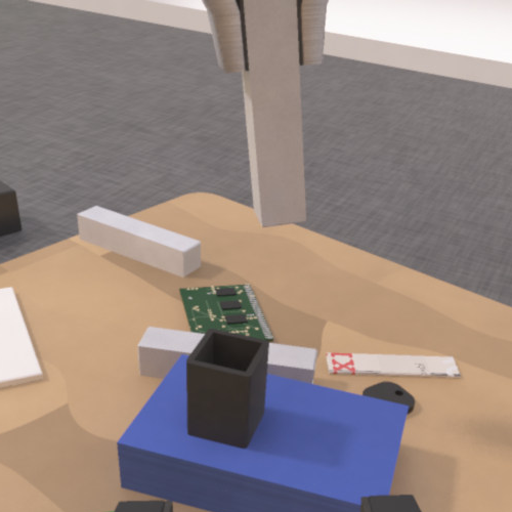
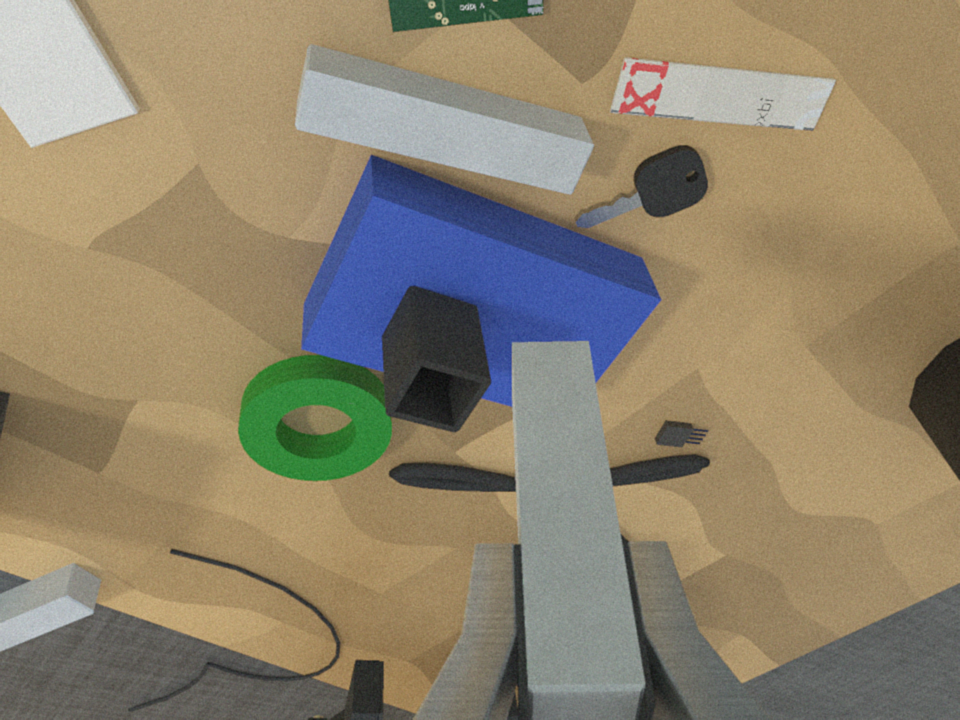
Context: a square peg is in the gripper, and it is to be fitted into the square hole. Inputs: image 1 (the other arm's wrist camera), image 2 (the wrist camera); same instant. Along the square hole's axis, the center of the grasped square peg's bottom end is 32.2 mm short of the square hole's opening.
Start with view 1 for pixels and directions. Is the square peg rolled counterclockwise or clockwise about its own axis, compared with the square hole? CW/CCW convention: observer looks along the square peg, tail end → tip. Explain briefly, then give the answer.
Across its tip, its midline runs from (260, 220) to (299, 214)
Matched to the square hole, that would run from (260, 216) to (299, 218)
So it's rolled about 28° counterclockwise
Answer: Counterclockwise

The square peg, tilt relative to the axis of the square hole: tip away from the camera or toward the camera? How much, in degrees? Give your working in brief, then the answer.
If it were straight, the square peg would be seen about 66° from end-on
It's seen about 69° from end-on
Its tail end leans 69 - 66 = 3° away from the camera, so its tip points toward the camera
Answer: 3° toward

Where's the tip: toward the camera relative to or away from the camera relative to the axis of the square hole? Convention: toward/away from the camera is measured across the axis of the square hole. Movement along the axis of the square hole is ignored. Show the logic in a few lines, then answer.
View 1: tip at (279, 217), square hole at (228, 351)
View 2: tip at (549, 368), square hole at (438, 397)
Let g be the gap along the axis, d the offset away from view 1's camera, and s the offset to the right in view 1
s ≈ 15.6 mm
In view 1 it looks 50.1 mm out along the axis: 0.82 g + 0.57 d - 0.02 s = 50.1
In view 2 it looks -3.3 mm out along the axis: 0.71 g - 0.68 d + 0.16 s = -3.3
Solving: g = 32.2 mm, d = 42.1 mm
Answer: Away

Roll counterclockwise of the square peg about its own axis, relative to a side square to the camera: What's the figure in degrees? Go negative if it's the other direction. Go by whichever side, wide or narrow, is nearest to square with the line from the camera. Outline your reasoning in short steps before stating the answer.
Across its tip, its midline runs from (260, 220) to (299, 214)
Square to the camera, that would run from (259, 218) to (299, 216)
So it's rolled about 11° counterclockwise
Answer: 11

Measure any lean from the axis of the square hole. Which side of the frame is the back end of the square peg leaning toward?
Left

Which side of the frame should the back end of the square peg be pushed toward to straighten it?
Right
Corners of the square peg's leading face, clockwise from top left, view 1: (256, 213), (294, 207), (304, 222), (263, 227)
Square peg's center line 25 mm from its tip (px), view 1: (275, 149)
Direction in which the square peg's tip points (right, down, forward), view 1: [0.05, 0.83, 0.56]
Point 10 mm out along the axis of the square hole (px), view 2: (441, 423)
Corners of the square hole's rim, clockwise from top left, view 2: (421, 366), (482, 383), (453, 426), (394, 411)
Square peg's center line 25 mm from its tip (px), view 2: (557, 450)
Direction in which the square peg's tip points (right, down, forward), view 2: [0.00, -0.63, 0.77]
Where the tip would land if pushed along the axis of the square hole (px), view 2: (525, 280)
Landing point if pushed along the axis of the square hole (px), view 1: (274, 293)

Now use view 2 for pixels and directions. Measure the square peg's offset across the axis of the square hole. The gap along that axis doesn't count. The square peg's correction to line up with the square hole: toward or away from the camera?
Away

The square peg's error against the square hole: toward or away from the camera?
Toward
